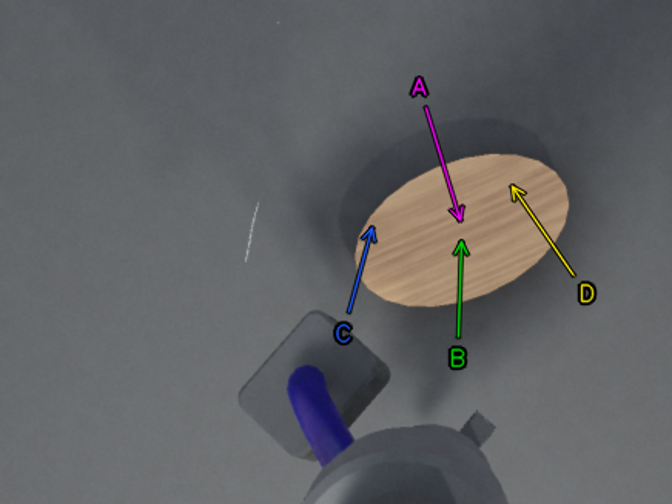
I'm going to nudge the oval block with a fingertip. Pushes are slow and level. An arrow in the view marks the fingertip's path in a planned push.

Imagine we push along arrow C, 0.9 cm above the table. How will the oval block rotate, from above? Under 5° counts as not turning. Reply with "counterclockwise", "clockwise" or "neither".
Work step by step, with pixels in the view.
The push goes from [348, 312] to [372, 228].
In the view, it goes mostly up.
The center of mass is at [461, 230].
The push's line passes left of the center of mass.
Pushing up, left of the center of mass, turns it clockwise.
Answer: clockwise
